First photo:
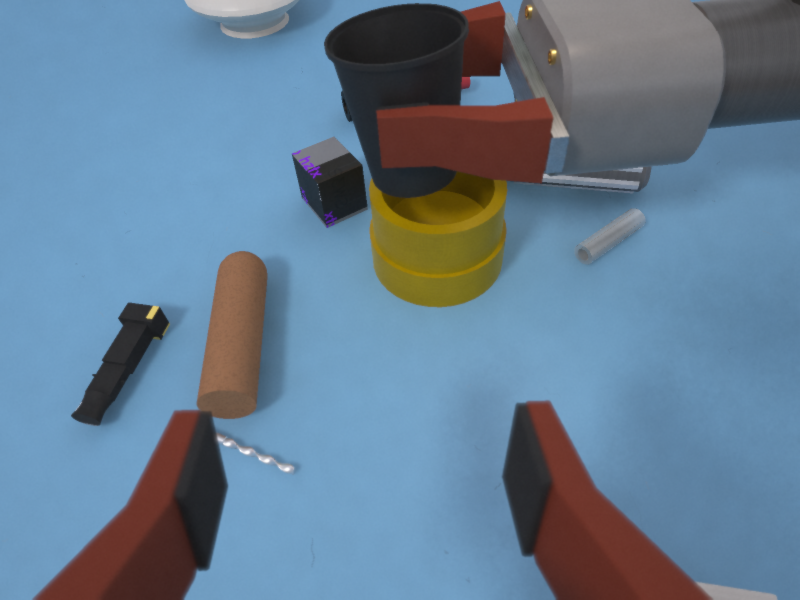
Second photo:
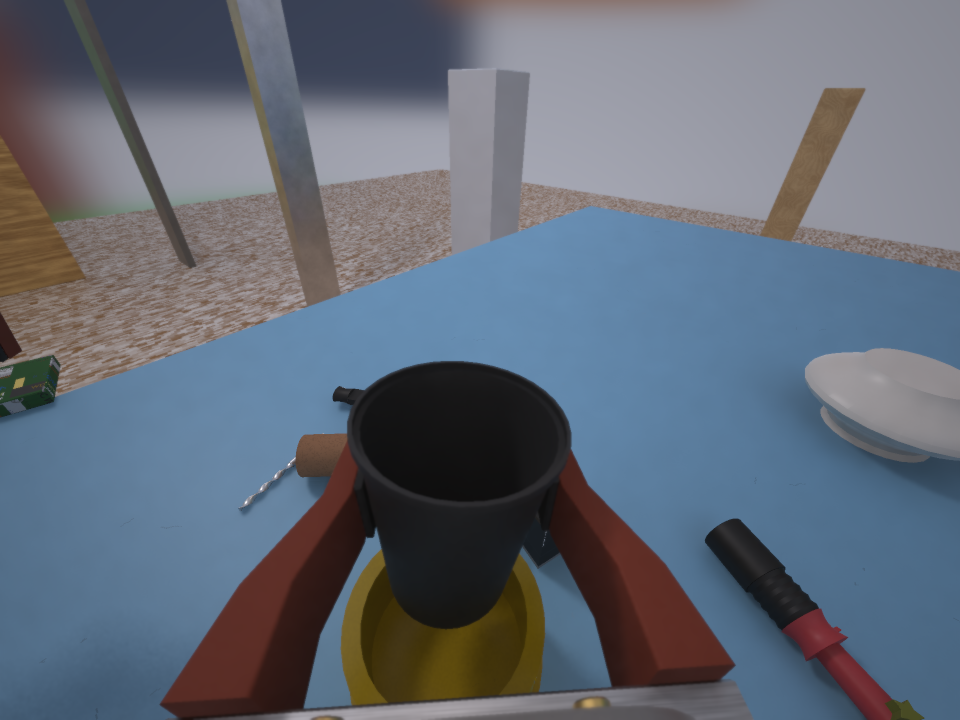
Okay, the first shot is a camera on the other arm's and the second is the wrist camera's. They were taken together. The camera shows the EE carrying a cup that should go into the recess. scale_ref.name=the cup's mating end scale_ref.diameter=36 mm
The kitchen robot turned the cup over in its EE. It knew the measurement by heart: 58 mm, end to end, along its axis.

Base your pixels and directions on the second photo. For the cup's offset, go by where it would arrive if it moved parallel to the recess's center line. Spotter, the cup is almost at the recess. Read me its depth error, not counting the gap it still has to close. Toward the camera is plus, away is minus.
-9.7 mm

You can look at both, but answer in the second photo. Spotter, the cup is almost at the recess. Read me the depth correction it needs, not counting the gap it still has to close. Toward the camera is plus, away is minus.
+9.7 mm

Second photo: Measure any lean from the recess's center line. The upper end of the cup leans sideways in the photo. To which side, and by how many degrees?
Right, 5°

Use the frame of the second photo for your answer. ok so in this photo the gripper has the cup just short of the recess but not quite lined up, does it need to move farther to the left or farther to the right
farther to the left

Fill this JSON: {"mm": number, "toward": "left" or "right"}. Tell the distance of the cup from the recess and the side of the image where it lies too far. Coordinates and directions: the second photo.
{"mm": 1.9, "toward": "right"}

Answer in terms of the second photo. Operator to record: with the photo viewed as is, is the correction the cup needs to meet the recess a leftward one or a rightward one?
Leftward

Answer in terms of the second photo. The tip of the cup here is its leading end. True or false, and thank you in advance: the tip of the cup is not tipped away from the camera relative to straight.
True
